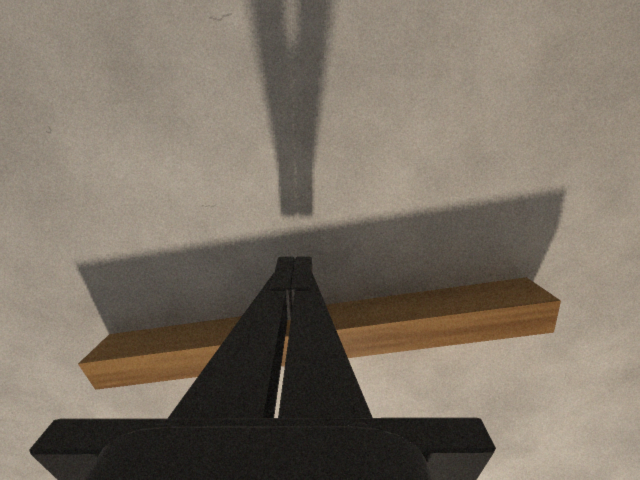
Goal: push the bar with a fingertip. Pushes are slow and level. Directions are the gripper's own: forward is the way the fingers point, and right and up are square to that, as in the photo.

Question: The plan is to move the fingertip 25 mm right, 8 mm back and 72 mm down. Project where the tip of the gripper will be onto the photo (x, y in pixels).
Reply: (346, 389)

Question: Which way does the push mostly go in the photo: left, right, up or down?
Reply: down

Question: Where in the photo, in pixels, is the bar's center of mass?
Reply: (310, 333)

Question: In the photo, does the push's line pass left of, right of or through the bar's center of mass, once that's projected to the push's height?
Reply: Right of it

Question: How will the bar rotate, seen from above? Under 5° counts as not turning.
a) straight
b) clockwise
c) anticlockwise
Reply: b

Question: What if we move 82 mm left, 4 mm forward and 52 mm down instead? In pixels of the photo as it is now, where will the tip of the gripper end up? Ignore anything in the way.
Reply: (149, 344)

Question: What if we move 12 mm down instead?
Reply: (296, 292)
